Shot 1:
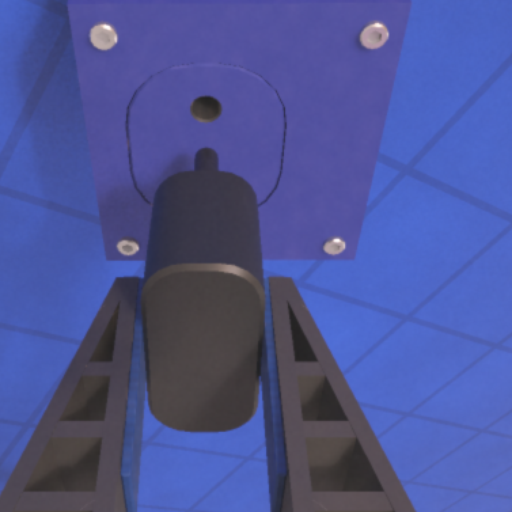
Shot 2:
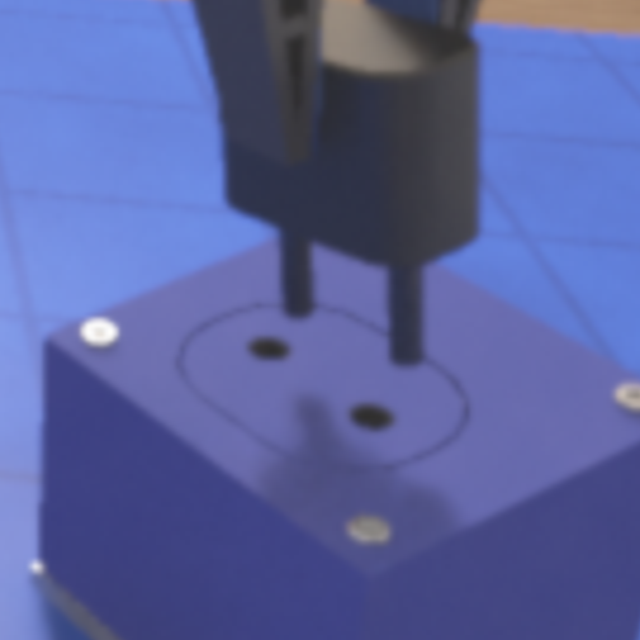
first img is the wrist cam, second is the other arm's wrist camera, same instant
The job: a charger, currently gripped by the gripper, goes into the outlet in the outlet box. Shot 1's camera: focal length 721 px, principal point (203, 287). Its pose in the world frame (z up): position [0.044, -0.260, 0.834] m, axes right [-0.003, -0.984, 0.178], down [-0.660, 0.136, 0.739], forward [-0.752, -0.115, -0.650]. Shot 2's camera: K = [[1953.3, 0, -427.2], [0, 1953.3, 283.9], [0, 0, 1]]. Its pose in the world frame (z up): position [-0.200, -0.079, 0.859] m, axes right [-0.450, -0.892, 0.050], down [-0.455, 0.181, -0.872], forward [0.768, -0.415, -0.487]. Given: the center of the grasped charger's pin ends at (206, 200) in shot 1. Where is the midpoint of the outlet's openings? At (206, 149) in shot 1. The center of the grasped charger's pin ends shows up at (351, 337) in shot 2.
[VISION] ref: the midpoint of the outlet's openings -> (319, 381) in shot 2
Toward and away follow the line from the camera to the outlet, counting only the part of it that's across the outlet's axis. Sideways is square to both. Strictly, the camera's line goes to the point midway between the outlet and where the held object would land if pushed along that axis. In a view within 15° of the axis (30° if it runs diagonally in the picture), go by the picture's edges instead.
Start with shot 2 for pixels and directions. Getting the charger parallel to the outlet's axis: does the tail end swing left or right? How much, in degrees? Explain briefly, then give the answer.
Tip at (351, 337)
30 mm back along its center line: (344, 130)
If it were straight, that would be at (377, 142)
The difference has a component of 34.5 px left
At about 8.53 px/mm, that's 34.5 / 8.53 = 4.0 mm
Its tail end leans asin(4.0 / 30) = 8° that way, so its tip points right
So: Right, 8°
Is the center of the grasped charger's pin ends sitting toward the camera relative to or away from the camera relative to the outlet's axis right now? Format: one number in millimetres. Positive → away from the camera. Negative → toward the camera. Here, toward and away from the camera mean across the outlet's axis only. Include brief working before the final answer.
Shot 2: tip at (351, 337), outlet at (319, 381)
Shot 1: tip at (206, 200), outlet at (206, 149)
Let g be the gap along the axis, d the offset away from shot 2's camera, and s the offset to the right in shot 2
s ≈ 3.3 mm
In shot 2 it looks 6.4 mm out along the axis: 0.8 g + 0.59 d = 6.4
In shot 1 it looks 9.6 mm out along the axis: 0.61 g - 0.52 d + 0.59 s = 9.6
Solving: g = 10.1 mm, d = -2.9 mm
So: -2.9
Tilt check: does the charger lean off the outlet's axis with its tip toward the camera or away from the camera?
Toward
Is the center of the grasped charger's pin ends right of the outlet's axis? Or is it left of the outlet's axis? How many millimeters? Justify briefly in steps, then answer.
Tip at (351, 337), outlet at (319, 381)
Gap along the axis ≈ 10.1 mm
Pushed straight in, it lands at (343, 397)
Its miss has a component of 25.7 px right
Scale that way ≈ 7.83 px/mm
Offset = 25.7 / 7.83 = 3.3 mm
So: Right, 3.3 mm
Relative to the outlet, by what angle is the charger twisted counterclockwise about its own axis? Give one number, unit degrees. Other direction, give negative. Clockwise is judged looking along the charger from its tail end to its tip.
0
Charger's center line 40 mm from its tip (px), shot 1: (203, 342)
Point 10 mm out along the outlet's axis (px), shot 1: (206, 182)
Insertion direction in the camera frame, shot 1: [0.00, -0.75, 0.66]
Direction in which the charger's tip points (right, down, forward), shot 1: [0.01, -0.63, 0.78]
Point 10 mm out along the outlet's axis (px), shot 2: (326, 322)
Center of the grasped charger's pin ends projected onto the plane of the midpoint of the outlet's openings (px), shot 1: (206, 167)
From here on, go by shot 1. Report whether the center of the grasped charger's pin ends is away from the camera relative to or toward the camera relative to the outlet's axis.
Away
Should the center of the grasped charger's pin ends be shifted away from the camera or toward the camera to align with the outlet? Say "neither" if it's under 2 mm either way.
Toward
